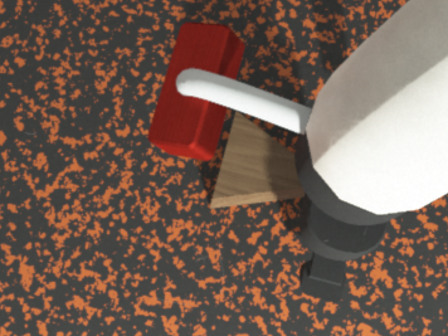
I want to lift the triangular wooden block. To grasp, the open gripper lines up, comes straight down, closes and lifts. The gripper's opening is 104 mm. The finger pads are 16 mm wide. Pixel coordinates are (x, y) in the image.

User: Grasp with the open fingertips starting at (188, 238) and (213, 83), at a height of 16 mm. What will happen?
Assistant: A finger catches its edge, and pushes it aside.
